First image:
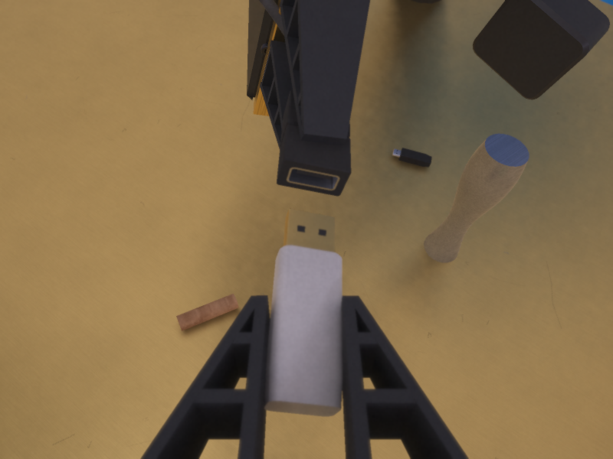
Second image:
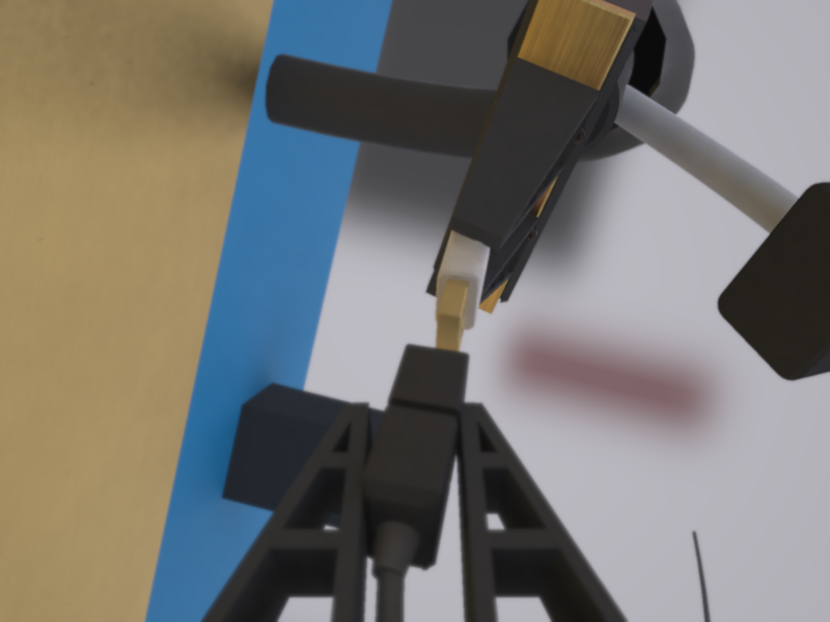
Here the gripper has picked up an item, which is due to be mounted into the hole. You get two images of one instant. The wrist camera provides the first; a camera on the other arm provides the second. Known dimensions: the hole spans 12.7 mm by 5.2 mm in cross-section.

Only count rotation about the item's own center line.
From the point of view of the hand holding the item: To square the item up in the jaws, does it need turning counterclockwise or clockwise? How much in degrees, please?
14° counterclockwise
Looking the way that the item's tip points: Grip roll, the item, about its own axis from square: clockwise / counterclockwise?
clockwise
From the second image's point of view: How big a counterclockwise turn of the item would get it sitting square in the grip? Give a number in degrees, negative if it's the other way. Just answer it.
-14
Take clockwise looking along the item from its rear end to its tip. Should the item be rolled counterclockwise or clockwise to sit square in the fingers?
counterclockwise
